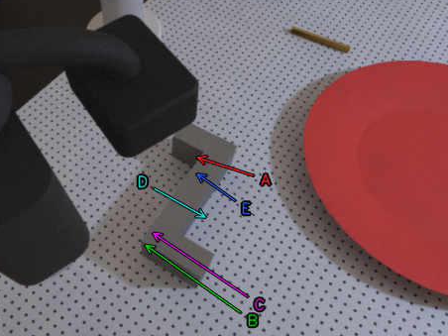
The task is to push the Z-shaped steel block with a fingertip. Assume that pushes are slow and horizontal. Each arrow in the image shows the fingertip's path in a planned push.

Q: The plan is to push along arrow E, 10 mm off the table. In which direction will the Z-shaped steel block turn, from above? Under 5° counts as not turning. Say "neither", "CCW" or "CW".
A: CCW
